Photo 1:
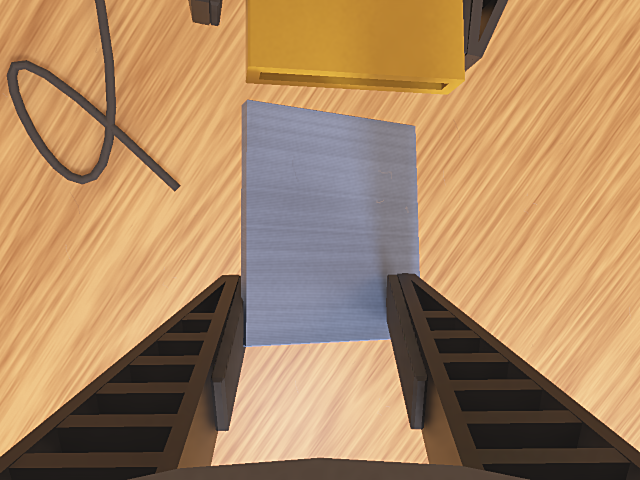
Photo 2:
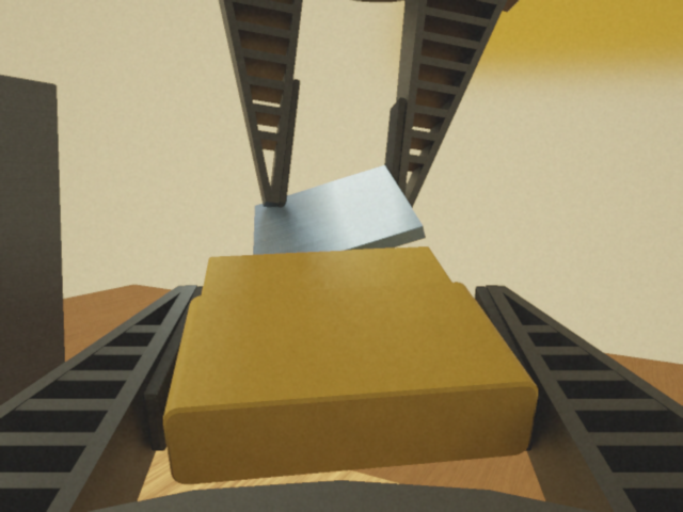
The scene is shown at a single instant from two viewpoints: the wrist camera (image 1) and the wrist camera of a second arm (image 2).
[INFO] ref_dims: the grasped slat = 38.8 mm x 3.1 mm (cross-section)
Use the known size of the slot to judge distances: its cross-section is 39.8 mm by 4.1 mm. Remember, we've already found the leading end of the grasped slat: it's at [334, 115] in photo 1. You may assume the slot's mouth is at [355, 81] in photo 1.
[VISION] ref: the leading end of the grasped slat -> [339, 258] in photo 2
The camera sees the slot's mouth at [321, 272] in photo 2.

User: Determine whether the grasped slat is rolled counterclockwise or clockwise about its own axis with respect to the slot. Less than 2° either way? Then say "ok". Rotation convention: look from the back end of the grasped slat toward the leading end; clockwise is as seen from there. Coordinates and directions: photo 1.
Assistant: Clockwise

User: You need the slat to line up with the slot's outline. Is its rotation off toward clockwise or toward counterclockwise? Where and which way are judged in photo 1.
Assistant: It's off toward clockwise.

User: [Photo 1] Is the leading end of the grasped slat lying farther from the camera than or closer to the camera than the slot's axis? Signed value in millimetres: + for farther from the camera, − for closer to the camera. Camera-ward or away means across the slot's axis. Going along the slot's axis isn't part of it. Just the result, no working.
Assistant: -0.7

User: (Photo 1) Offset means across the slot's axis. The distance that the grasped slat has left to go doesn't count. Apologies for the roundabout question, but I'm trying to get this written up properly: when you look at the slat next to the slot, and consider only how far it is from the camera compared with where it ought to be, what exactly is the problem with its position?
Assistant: It's too close to the camera

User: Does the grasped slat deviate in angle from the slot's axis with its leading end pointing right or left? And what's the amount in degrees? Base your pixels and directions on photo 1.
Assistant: 0°

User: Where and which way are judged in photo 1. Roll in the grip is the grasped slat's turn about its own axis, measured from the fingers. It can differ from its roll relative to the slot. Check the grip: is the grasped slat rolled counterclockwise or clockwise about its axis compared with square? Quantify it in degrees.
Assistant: Clockwise, 26°

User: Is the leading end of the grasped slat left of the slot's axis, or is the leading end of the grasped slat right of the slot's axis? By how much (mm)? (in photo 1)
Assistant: Left, 4.5 mm

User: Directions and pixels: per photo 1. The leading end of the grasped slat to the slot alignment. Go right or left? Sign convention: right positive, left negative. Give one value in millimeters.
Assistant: 4.5

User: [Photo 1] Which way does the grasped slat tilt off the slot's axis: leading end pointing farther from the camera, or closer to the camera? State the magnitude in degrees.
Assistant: Farther, 2°
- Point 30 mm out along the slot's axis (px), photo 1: [357, 224]
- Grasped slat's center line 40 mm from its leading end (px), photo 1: [336, 310]
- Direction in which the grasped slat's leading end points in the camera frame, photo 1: [-0.01, -0.99, 0.10]
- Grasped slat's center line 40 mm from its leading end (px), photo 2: [322, 197]
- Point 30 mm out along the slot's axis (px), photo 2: [310, 221]
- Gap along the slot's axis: 7.3 mm
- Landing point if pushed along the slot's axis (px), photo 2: [343, 272]
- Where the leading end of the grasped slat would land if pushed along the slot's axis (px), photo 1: [333, 80]

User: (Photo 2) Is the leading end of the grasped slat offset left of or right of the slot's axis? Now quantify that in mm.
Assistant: Right, 4.4 mm

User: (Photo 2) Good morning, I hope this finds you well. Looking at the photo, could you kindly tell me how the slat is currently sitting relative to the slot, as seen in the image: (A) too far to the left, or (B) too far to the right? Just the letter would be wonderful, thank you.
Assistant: B
